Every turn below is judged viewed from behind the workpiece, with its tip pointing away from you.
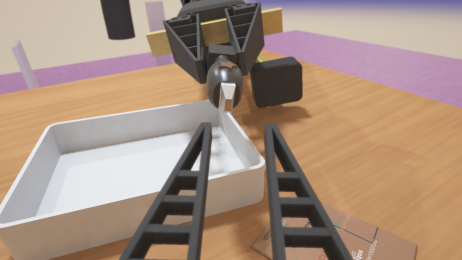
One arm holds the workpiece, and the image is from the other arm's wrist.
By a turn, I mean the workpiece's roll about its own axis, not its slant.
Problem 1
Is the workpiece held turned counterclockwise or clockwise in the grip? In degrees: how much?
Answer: Counterclockwise, 16 degrees
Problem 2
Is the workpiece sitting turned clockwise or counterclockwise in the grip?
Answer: Counterclockwise
